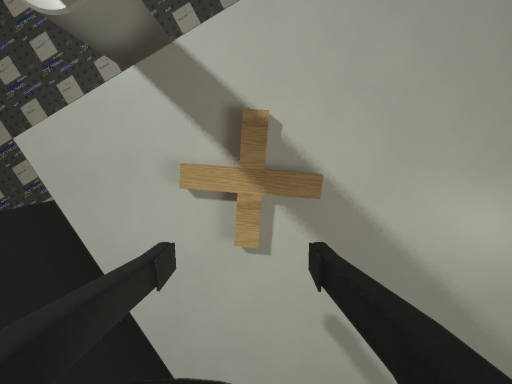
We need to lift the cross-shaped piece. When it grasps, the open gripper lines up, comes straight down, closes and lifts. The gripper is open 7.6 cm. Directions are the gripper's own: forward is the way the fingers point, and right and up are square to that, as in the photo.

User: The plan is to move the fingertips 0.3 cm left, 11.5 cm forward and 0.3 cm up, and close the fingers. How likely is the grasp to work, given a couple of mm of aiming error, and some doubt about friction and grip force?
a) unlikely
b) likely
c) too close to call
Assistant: c

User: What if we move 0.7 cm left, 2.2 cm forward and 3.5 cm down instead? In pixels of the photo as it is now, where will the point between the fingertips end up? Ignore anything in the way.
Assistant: [234, 290]

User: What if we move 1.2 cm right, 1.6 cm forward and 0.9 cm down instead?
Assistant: [262, 258]
